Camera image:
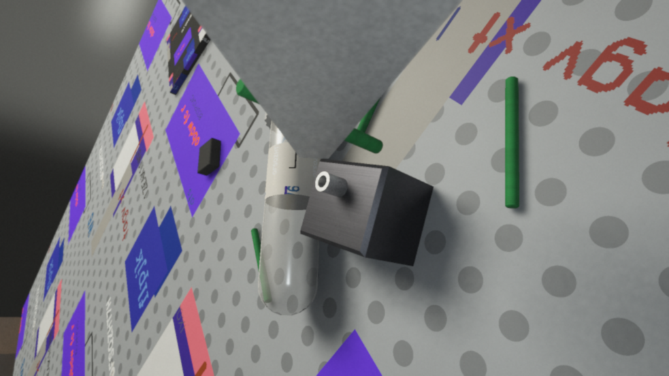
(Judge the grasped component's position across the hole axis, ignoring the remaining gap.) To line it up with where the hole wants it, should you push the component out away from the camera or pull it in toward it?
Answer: Push out
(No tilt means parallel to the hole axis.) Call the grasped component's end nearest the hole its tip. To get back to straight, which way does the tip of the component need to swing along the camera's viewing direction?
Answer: Toward the camera
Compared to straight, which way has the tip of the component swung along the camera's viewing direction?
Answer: Away from the camera
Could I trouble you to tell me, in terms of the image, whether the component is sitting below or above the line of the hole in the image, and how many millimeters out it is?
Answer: Above, 18 mm
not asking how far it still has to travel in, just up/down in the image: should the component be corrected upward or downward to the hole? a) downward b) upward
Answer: a
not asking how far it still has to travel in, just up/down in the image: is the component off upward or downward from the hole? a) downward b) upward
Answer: b
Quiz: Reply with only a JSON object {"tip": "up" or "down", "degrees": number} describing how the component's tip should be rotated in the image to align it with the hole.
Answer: {"tip": "down", "degrees": 2}
